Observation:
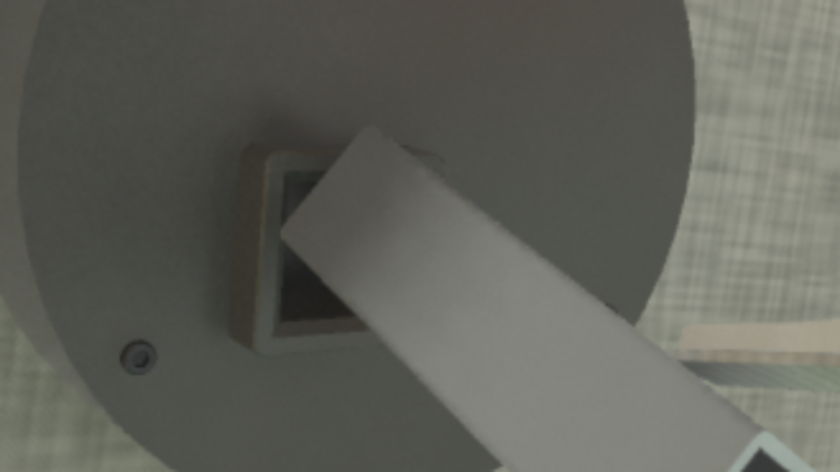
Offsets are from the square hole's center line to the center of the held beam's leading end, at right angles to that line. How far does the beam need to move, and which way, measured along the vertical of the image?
6.1 mm toward the bottom
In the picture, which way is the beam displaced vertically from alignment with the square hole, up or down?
Up
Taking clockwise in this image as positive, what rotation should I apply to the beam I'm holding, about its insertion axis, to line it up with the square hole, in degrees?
-33°
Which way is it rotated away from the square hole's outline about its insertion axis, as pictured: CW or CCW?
CW
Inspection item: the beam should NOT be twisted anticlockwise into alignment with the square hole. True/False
False
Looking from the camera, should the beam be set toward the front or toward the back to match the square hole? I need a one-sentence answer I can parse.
It should be set toward the back.
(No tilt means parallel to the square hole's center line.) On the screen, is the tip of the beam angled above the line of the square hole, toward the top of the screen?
Yes
